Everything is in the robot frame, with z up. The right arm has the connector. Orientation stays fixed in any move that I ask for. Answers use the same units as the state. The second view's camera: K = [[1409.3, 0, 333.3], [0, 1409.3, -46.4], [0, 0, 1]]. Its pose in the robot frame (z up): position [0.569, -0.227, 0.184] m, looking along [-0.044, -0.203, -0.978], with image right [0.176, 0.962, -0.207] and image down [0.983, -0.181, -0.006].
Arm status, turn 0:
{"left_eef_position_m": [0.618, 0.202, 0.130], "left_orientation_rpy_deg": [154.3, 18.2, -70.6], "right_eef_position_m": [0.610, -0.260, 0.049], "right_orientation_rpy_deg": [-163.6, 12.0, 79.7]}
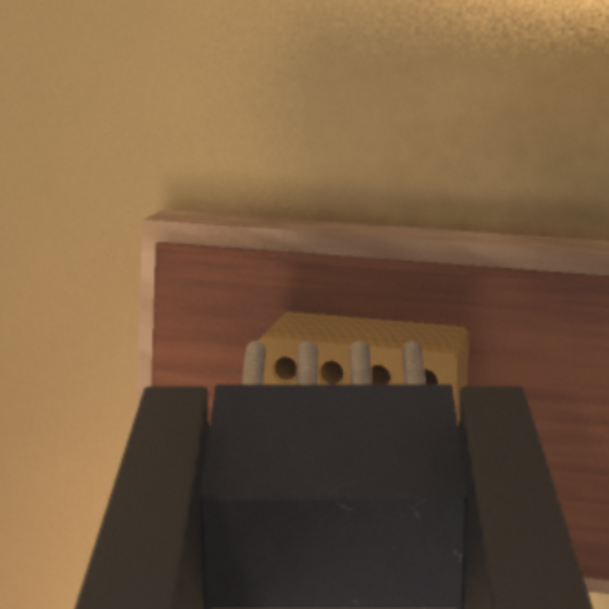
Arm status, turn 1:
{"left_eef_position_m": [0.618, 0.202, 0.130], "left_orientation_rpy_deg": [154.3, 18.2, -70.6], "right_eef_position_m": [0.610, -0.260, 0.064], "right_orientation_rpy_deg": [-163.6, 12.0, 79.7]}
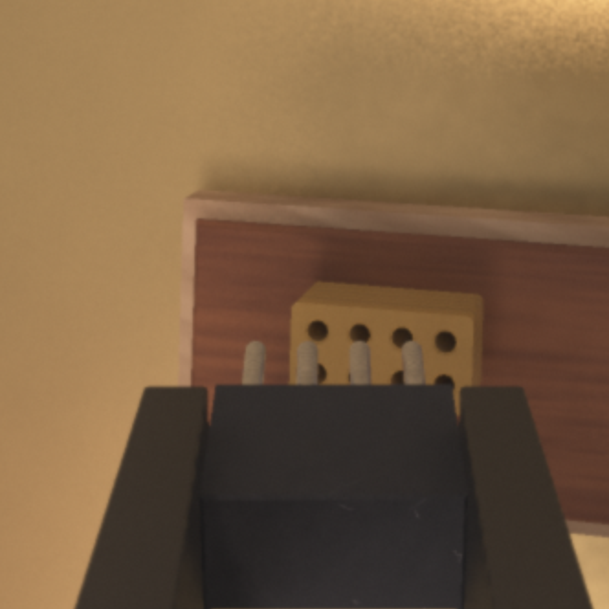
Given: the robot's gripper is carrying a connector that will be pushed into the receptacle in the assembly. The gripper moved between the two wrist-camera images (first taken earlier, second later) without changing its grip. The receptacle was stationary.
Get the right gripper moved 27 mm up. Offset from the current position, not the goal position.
[0.000, 0.000, 0.027]
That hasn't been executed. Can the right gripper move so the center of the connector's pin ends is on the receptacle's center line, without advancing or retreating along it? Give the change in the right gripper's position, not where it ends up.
[0.006, -0.001, 0.000]
